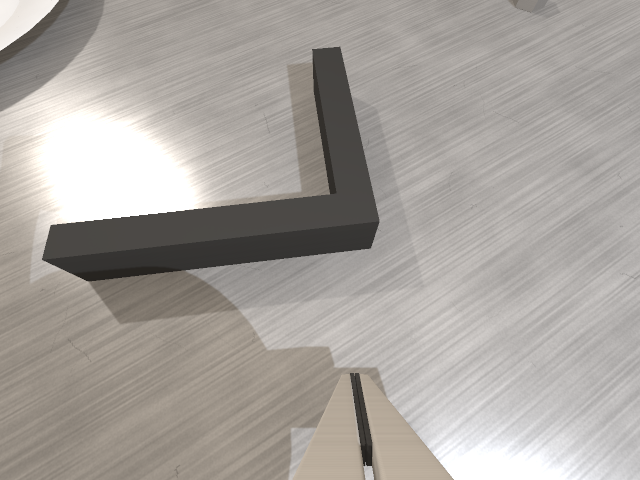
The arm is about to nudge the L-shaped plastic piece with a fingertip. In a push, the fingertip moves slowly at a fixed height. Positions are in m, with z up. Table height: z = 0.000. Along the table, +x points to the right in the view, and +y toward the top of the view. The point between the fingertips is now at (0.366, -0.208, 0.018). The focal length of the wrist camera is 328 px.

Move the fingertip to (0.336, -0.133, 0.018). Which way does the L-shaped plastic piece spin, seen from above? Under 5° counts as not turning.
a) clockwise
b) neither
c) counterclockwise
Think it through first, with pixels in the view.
The push goes from (354, 381) to (276, 191).
In the view, it goes mostly up.
The center of mass is at (275, 189). Projected to the push's height, it's at (273, 183).
The push's line passes through the center of mass.
Pushing up, through the center of mass, slides it with almost no turn.
Answer: b

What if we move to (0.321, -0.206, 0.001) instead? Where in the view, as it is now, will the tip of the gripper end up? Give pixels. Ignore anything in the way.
(233, 376)

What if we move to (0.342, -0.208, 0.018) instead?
(281, 381)
